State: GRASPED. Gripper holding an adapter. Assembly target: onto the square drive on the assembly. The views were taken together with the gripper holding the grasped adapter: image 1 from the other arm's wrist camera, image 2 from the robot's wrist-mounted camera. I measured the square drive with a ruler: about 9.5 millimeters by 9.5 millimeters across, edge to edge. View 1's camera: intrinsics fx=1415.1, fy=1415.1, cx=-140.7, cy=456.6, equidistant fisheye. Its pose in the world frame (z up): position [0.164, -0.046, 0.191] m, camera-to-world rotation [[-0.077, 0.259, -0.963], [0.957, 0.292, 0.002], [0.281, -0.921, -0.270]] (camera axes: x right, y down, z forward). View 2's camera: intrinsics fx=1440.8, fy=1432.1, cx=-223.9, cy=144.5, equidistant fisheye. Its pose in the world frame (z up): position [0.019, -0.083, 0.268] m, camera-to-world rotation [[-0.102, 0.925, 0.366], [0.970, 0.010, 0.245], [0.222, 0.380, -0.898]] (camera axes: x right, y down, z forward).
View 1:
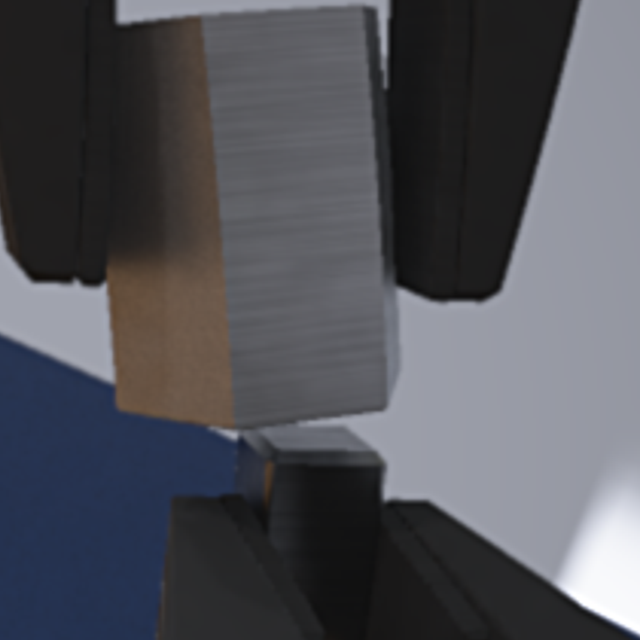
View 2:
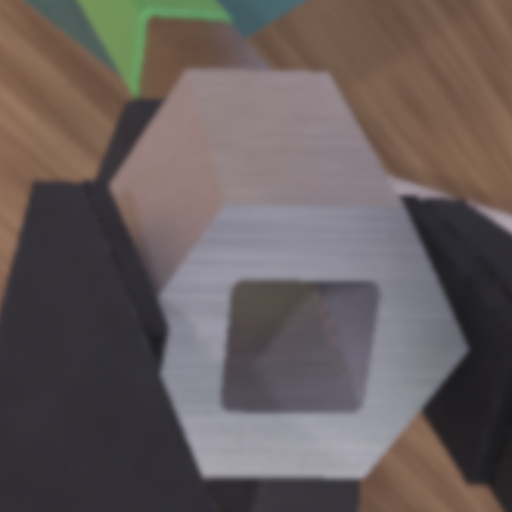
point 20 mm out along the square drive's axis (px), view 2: (350, 298)
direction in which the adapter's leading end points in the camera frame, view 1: [0.12, 0.96, 0.26]
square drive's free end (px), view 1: (312, 436)
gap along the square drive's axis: 3.0 mm
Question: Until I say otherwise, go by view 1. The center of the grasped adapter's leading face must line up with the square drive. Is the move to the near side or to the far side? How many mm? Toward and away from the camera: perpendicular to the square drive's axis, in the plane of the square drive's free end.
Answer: 0.5 mm to the near side
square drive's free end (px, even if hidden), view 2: (277, 191)
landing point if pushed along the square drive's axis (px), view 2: (240, 171)
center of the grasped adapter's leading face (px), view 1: (263, 391)
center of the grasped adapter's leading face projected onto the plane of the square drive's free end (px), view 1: (260, 430)
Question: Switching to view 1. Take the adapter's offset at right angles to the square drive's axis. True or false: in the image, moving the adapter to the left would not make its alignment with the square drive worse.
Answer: False
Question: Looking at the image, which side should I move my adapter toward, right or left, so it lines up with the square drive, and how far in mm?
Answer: Right, 4.0 mm
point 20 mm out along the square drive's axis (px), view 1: (333, 171)
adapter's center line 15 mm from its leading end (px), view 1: (250, 194)
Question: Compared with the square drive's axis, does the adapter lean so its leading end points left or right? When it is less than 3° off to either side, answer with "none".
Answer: right
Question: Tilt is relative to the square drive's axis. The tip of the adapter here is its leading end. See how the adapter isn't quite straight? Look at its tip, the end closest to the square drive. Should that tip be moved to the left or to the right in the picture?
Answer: Left
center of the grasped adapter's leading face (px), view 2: (248, 185)
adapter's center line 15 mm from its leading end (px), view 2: (273, 262)
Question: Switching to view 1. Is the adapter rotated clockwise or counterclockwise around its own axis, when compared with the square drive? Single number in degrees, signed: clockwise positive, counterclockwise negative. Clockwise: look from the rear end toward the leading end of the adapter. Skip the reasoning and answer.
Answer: -5
